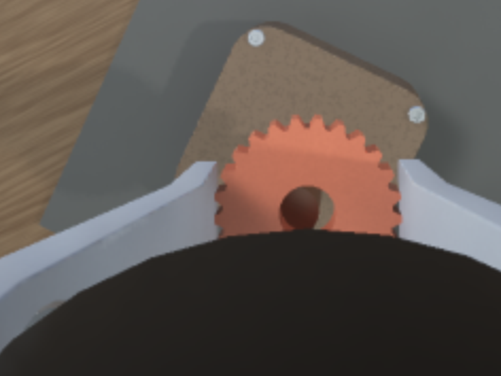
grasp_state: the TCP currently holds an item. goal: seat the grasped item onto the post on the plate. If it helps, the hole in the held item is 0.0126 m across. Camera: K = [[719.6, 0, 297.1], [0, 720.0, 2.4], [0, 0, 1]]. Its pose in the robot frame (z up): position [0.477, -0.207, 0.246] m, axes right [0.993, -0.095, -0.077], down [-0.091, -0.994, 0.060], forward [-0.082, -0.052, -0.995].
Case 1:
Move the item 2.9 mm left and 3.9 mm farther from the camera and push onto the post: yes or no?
No. Swing the item's back end 3 degrees left and 5 degrees farther from the camera, pivoting on its leading end. Then make that move, and slide it straight on.
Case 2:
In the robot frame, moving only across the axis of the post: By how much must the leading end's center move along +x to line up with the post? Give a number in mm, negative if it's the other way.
-3.9
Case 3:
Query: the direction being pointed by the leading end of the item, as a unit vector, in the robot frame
[-0.07, -0.07, -1.00]
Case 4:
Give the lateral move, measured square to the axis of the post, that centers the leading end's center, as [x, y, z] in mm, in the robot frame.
[-3.9, -2.9, 0.0]
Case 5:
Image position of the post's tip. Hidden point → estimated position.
x=293, y=211
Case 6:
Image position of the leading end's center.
x=307, y=204
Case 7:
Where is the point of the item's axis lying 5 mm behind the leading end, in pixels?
x=307, y=210
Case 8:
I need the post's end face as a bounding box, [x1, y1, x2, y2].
[267, 186, 319, 236]
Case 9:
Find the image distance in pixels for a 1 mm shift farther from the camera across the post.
4.1
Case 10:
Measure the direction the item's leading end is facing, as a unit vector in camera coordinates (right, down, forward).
[0.01, 0.02, 1.00]
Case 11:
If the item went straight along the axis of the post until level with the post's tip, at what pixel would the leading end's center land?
x=308, y=198
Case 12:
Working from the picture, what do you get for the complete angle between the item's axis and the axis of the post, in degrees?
6
